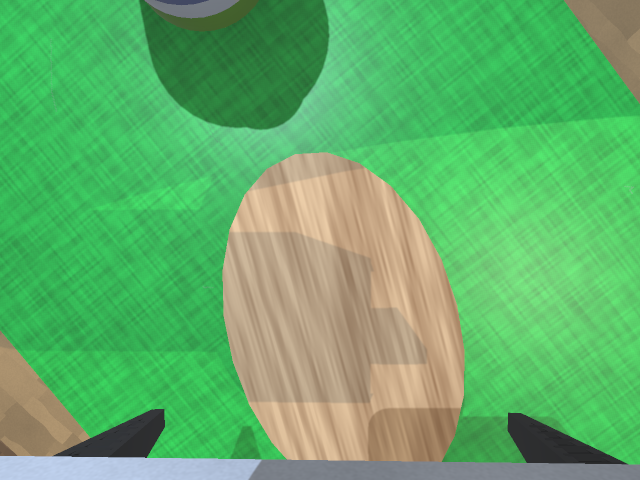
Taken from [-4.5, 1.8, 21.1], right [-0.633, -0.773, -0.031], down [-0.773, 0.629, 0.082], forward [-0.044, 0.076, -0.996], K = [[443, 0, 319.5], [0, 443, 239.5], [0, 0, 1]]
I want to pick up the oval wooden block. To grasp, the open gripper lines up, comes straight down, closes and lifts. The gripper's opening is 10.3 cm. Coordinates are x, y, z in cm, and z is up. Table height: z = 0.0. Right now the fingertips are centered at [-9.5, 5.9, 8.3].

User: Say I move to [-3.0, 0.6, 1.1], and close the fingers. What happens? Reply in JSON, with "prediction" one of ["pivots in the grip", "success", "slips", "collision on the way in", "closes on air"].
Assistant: {"prediction": "slips"}

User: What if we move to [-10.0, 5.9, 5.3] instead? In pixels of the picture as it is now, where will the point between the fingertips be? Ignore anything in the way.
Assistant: [342, 391]

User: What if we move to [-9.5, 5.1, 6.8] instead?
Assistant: [351, 383]

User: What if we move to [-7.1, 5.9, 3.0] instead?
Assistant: [297, 314]

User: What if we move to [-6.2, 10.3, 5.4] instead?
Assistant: [184, 385]

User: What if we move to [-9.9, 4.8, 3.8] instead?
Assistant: [361, 356]

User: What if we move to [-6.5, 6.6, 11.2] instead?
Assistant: [229, 401]

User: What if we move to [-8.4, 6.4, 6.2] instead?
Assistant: [302, 374]
